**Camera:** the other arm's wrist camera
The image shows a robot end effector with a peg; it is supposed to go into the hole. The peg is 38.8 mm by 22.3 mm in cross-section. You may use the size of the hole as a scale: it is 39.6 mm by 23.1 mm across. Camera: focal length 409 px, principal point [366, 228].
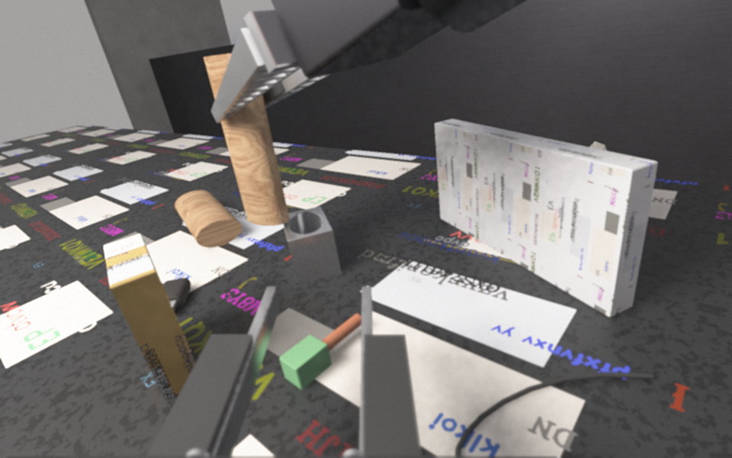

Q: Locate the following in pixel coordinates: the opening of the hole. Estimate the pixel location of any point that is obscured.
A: [305, 221]
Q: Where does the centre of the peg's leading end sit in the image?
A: [268, 218]
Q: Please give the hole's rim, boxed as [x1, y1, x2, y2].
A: [288, 211, 322, 233]
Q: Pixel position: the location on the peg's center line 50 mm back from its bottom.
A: [251, 149]
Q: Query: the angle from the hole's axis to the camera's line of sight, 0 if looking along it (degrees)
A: 67°
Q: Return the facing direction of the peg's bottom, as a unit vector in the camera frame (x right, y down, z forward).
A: [0.12, 0.90, 0.43]
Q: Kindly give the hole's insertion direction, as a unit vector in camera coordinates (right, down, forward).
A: [0.14, 0.89, 0.43]
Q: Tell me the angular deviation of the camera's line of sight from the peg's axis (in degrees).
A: 69°
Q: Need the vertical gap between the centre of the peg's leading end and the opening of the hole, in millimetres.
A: 3.8 mm
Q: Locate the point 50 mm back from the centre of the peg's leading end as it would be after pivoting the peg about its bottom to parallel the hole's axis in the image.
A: [249, 149]
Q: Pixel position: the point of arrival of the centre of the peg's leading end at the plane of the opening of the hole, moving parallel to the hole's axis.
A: [269, 222]
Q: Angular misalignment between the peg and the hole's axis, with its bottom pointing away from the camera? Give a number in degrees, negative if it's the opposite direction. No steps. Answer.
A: 0
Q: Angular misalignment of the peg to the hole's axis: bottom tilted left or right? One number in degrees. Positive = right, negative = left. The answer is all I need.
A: -1
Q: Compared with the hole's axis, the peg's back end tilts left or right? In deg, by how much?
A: right, 1°
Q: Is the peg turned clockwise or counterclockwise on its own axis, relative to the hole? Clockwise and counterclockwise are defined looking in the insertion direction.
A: counterclockwise
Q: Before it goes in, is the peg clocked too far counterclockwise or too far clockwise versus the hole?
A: counterclockwise
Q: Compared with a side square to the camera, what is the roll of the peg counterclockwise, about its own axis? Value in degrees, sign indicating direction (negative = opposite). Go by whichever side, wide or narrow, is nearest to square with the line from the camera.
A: 35
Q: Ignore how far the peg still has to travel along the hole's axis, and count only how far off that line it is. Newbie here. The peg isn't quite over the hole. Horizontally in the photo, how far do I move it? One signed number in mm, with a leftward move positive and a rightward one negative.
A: -24.4 mm
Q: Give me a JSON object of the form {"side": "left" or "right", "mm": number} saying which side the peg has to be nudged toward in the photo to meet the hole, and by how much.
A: {"side": "right", "mm": 24.4}
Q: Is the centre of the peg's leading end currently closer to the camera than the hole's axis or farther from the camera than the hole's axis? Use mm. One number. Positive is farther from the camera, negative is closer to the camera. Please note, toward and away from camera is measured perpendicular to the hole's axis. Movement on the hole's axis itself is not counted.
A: 13.1
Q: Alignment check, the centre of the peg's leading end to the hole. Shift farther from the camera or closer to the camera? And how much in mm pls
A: closer, 13.1 mm
